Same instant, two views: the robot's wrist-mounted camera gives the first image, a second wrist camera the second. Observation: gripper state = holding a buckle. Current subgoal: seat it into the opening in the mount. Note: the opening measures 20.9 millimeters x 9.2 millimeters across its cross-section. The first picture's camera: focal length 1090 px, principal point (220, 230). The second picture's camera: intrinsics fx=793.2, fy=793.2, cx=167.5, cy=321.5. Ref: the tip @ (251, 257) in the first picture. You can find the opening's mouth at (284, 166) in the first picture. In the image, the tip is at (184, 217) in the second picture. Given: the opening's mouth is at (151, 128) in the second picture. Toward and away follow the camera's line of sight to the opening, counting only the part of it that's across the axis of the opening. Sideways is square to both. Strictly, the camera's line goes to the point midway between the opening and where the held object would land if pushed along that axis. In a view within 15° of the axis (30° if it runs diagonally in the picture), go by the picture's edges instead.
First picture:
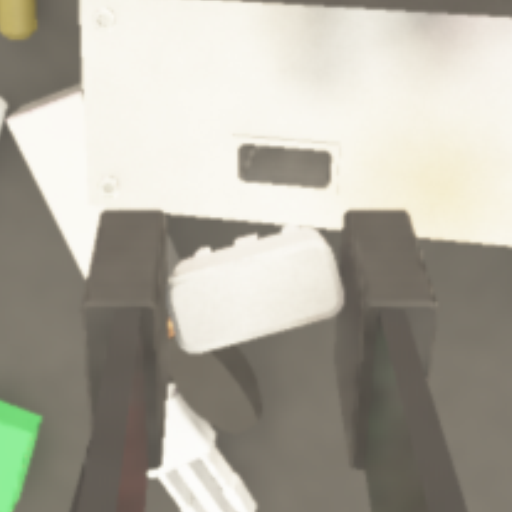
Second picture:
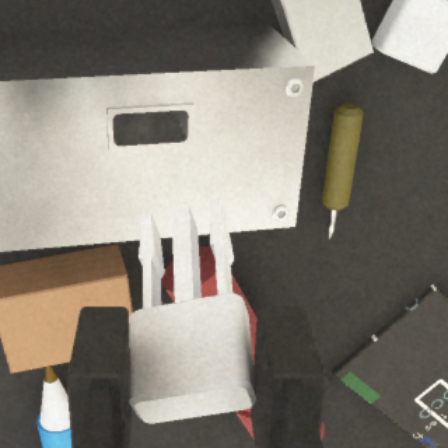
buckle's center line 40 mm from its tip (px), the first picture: (253, 289)
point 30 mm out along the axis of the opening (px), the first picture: (261, 221)
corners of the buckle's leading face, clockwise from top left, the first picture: (198, 249), (293, 223), (305, 265), (210, 292)
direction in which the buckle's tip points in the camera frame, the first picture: [0.02, -0.09, 1.00]
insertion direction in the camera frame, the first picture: [0.20, -0.41, 0.89]
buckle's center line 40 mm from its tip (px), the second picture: (191, 369)
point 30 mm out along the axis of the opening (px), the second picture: (173, 174)
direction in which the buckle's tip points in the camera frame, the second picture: [-0.02, -0.82, 0.57]
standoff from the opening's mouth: 49 mm
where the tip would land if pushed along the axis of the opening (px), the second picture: (146, 133)
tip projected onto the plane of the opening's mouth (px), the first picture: (290, 161)
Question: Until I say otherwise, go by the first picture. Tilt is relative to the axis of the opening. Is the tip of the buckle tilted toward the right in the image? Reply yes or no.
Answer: no
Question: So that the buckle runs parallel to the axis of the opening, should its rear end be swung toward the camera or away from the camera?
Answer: away
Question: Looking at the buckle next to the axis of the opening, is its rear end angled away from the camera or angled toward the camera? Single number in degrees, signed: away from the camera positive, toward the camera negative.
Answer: -21.7
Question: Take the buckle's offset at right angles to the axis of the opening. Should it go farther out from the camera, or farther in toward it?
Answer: Farther out from the camera, 2 mm.
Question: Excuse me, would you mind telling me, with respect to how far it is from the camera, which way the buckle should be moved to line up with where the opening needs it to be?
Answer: Farther from the camera
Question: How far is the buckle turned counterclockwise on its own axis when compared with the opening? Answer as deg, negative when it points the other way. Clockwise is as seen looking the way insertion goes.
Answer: +18.7
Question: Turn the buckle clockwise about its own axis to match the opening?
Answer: yes
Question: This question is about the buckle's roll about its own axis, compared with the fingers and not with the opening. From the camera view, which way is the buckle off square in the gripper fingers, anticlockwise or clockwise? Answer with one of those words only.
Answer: anticlockwise
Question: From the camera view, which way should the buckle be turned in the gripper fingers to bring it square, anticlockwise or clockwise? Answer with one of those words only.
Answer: clockwise
